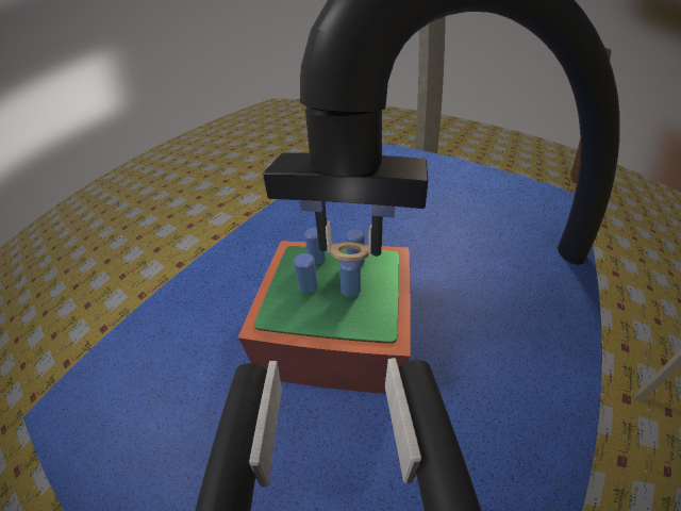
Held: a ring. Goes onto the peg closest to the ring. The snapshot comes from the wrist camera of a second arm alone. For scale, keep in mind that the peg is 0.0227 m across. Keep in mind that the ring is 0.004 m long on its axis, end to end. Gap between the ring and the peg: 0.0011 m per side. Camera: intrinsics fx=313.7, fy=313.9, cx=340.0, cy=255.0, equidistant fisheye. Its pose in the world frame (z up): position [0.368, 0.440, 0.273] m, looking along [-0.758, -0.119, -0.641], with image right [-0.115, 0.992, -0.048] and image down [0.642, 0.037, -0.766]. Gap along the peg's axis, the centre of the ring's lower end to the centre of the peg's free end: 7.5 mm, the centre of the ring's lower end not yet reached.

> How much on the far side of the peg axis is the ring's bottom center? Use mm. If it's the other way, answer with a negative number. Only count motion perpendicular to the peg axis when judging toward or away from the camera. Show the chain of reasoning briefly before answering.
Bottom at (349, 253), peg at (349, 261)
Gap along the axis ≈ 7.5 mm
Pushed straight on, it lands at (349, 258)
Its miss has a component of 3.3 px farther from the camera
Scale that way ≈ 0.62 px/mm
Offset = 3.3 / 0.62 = 5.3 mm
Answer: +5.3

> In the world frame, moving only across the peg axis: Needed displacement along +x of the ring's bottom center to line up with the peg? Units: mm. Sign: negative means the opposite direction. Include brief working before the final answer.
Move right ≈ -0.3 mm, along [-0.12, 0.99, 0.00]
Move farther from the camera ≈ -5.4 mm, along [-0.99, -0.12, 0.00]
x: -0.3 × -0.12 + -5.4 × -0.99 = 5.4 mm
Answer: +5.4

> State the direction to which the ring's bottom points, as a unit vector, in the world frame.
[0.28, -0.03, -0.96]

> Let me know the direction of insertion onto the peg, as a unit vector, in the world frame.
[0.00, 0.00, -1.00]

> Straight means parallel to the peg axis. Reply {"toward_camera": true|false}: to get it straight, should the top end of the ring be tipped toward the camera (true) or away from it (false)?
{"toward_camera": true}

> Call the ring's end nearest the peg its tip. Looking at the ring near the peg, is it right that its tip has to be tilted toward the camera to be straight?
No

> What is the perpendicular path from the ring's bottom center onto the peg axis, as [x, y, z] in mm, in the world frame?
[5.4, 0.4, 0.0]

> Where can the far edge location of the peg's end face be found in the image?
(349, 256)

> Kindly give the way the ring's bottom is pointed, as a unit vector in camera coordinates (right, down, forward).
[-0.01, 0.91, 0.41]

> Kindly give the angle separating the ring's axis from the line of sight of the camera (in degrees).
66 degrees
